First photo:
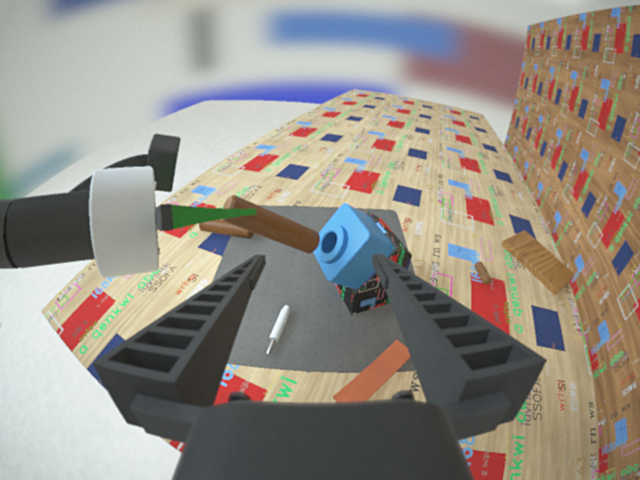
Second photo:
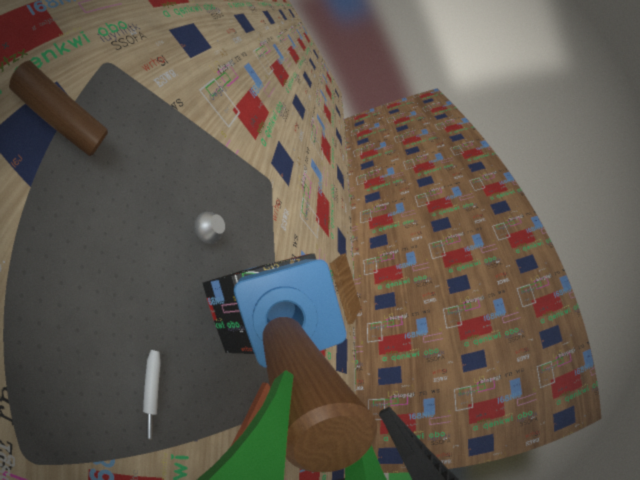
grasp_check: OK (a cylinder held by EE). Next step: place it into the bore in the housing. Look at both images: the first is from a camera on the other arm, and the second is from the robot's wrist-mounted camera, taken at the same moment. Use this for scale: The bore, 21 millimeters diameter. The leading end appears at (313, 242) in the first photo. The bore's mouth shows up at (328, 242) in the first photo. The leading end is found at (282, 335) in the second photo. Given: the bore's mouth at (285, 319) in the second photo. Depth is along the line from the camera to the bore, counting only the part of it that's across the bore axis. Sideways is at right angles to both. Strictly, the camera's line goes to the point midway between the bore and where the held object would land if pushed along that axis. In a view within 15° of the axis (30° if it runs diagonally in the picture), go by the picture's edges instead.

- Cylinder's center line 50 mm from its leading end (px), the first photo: (264, 222)
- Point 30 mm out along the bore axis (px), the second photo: (294, 335)
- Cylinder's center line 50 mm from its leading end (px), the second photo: (302, 380)
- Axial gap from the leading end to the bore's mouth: 15 mm
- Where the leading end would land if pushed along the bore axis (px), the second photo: (279, 327)
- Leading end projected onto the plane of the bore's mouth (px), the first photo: (326, 248)

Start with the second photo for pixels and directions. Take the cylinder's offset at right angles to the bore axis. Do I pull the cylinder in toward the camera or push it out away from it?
Pull it in toward the camera, 3 mm.

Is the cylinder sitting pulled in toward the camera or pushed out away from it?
Pushed out away from the camera, 3 mm.
